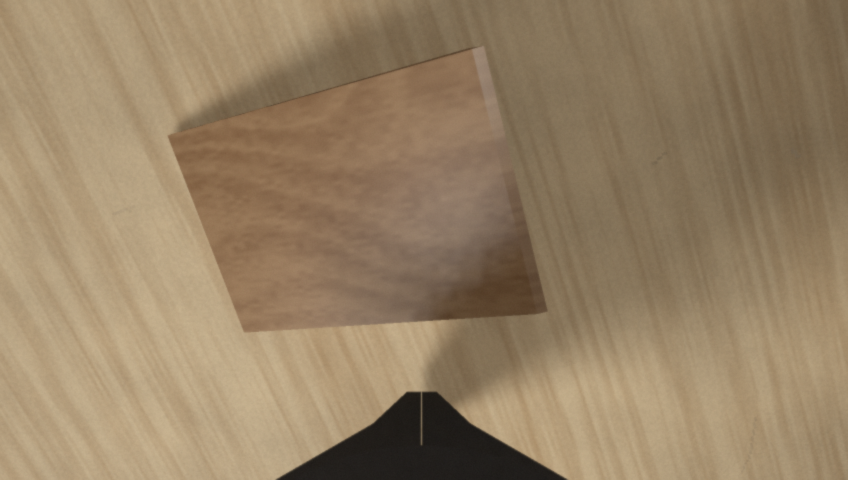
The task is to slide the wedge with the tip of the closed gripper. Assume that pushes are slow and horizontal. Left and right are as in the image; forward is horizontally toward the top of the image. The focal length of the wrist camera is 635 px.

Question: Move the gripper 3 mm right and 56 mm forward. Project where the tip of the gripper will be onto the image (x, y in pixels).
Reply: (432, 189)

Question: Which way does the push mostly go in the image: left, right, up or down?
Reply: up

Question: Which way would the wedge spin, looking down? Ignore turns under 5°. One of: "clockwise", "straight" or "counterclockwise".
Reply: counterclockwise
